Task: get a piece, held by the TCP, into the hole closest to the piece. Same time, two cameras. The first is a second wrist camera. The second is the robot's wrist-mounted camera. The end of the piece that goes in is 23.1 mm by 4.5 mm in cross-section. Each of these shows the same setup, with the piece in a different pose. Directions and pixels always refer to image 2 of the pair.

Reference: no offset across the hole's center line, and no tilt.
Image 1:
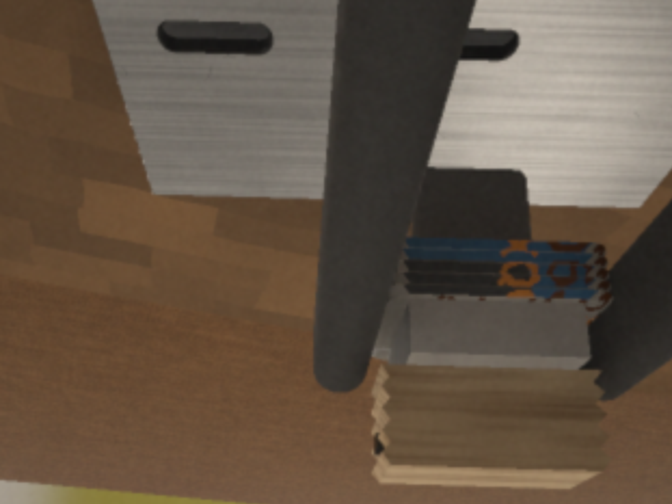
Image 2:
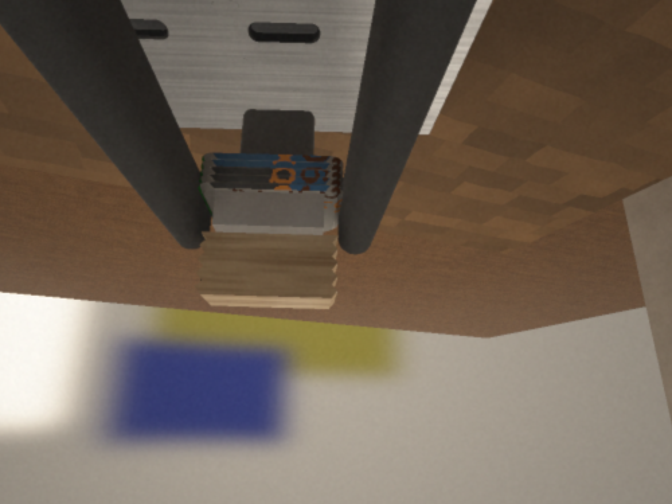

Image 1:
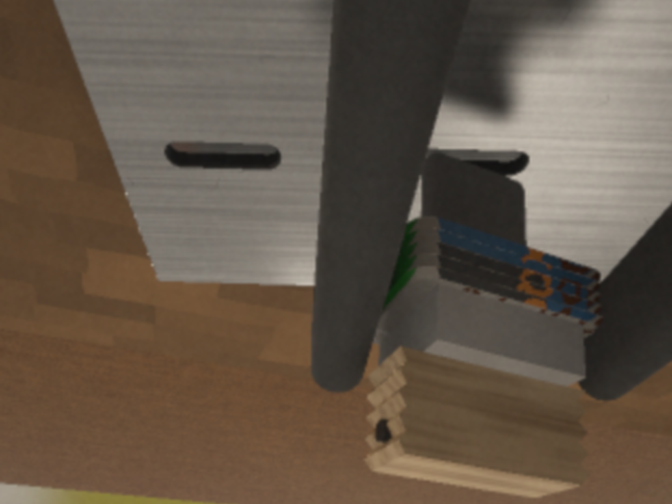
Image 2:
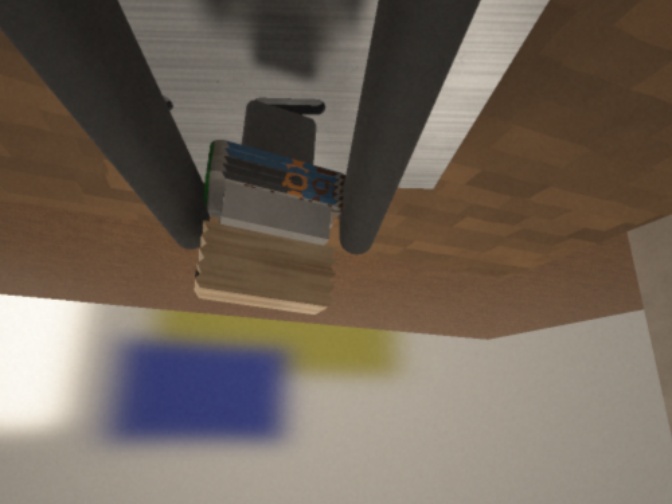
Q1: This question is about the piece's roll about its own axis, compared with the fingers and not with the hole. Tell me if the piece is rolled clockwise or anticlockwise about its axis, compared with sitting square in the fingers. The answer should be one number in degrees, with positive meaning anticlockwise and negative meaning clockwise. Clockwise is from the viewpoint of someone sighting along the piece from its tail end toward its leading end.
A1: -18.1
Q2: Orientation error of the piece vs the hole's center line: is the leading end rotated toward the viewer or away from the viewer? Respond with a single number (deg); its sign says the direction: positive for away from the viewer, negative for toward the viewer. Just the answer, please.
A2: -1.0
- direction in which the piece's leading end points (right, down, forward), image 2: [0.07, -0.97, 0.23]
